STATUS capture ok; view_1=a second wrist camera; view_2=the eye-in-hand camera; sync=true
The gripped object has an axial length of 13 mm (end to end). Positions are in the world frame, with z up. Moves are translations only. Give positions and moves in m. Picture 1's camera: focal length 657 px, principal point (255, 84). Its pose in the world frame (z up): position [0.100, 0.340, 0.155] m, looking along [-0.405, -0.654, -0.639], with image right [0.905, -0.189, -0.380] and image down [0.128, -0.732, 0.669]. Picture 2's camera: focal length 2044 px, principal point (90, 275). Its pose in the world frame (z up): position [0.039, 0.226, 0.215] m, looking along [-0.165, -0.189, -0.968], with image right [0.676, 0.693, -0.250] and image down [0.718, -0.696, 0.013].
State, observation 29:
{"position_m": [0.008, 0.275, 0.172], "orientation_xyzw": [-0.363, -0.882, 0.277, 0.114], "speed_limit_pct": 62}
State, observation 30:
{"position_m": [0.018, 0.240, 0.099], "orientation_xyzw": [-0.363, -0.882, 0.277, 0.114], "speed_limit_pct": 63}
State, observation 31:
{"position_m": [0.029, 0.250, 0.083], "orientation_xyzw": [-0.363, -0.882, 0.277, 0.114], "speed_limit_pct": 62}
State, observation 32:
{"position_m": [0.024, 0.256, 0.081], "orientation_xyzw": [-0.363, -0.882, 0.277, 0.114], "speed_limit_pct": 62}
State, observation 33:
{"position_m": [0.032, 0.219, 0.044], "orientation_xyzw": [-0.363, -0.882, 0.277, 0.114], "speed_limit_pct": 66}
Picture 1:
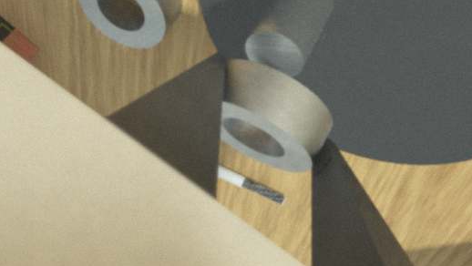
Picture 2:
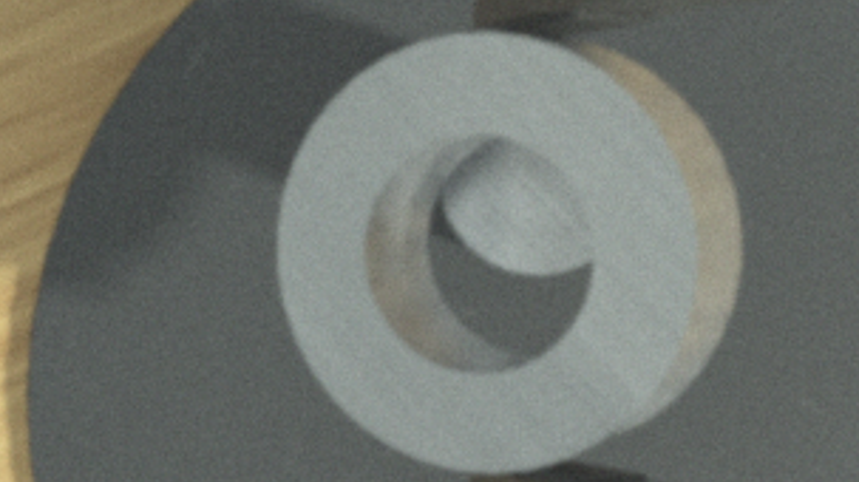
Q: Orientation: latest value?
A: [-0.363, -0.882, 0.277, 0.114]
